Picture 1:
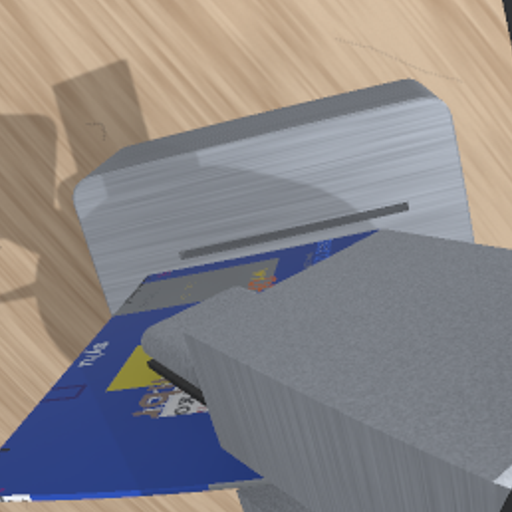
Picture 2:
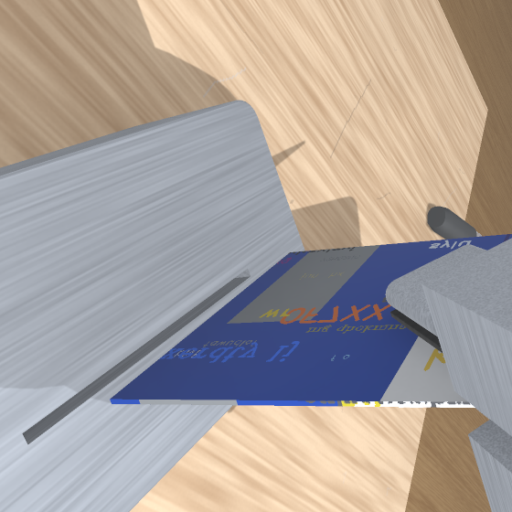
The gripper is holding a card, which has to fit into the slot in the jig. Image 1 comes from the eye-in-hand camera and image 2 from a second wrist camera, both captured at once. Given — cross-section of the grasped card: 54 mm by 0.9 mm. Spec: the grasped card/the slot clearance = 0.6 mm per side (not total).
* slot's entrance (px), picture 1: (292, 232)
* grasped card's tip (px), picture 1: (260, 255)
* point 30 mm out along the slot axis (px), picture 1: (286, 282)
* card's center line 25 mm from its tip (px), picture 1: (242, 295)
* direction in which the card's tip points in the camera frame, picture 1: [0.17, -0.22, 0.96]
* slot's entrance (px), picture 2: (160, 338)
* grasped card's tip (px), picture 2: (218, 312)
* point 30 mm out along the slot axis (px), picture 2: (282, 329)
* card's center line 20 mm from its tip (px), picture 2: (302, 308)
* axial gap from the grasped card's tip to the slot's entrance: 9.0 mm
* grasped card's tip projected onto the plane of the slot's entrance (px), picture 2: (185, 315)
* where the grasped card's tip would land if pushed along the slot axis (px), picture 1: (263, 241)
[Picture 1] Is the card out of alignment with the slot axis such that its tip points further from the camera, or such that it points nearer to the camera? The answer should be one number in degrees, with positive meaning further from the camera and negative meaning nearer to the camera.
+2.2
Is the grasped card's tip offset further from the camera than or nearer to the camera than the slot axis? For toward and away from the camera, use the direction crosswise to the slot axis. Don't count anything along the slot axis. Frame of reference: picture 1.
further
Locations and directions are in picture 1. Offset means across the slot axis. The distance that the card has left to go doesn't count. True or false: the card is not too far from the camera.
False
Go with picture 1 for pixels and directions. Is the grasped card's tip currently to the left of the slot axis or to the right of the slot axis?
left
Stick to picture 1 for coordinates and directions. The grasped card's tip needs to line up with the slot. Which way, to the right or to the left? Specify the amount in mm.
6.2 mm right
